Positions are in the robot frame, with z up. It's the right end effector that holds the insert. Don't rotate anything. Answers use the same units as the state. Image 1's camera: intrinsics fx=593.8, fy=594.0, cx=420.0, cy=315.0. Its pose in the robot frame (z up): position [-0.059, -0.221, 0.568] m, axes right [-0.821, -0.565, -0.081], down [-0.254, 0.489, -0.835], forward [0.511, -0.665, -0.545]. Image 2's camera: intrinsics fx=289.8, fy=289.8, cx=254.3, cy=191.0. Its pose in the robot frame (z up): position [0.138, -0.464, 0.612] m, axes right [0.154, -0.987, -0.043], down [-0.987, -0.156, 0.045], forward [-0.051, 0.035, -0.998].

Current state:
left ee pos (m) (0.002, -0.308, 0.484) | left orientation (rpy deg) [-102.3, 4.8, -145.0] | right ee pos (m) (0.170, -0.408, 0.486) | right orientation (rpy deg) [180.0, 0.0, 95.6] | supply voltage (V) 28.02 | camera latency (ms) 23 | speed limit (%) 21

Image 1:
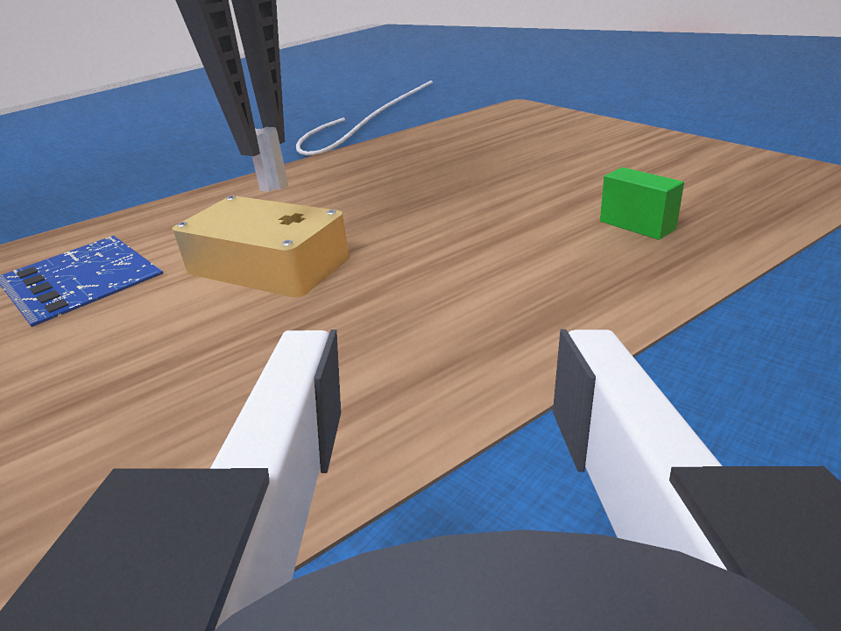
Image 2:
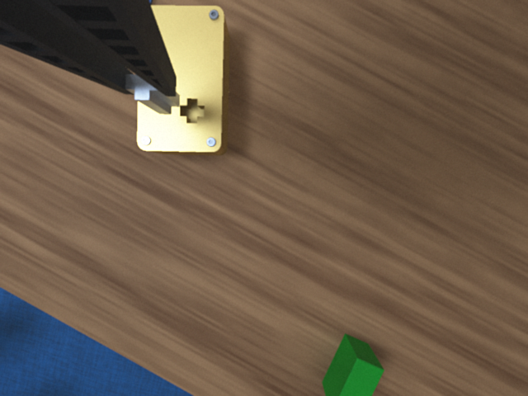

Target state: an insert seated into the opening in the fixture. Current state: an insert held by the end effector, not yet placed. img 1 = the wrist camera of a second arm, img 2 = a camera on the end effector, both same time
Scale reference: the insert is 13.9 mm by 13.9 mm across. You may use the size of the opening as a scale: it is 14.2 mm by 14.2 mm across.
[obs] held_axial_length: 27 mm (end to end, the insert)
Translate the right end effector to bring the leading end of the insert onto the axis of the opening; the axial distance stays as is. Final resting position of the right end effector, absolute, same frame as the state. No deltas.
(0.171, -0.416, 0.486)
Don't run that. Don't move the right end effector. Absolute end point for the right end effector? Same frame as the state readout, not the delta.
(0.170, -0.408, 0.486)
